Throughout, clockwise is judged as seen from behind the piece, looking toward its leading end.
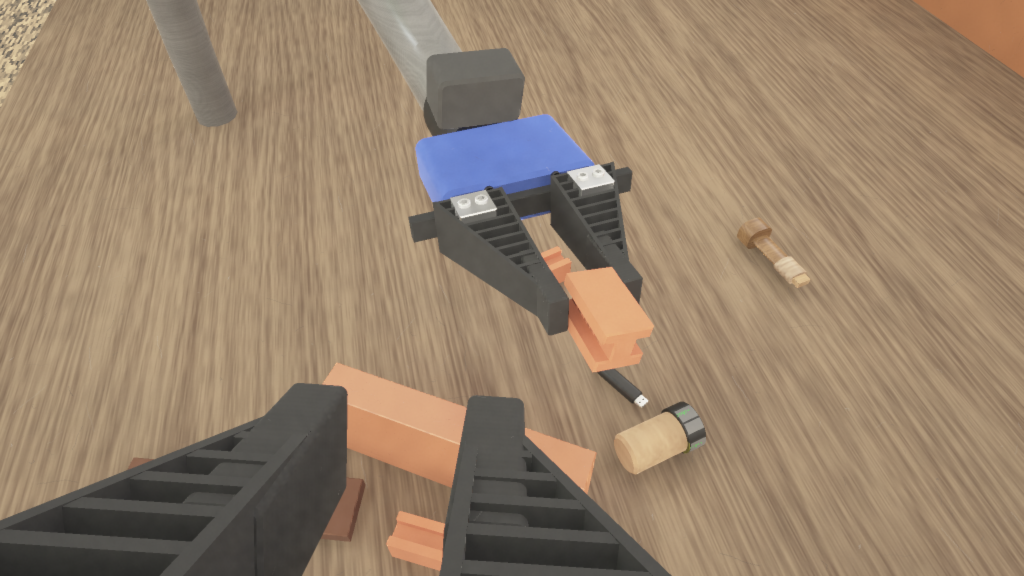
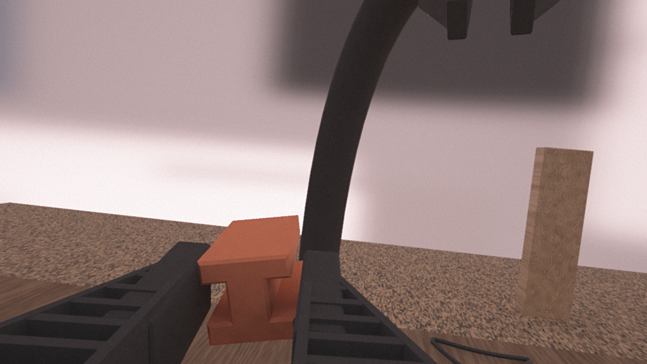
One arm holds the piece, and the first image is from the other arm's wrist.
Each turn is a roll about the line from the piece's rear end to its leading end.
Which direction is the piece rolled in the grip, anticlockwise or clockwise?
anticlockwise
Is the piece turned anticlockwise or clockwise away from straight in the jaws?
anticlockwise
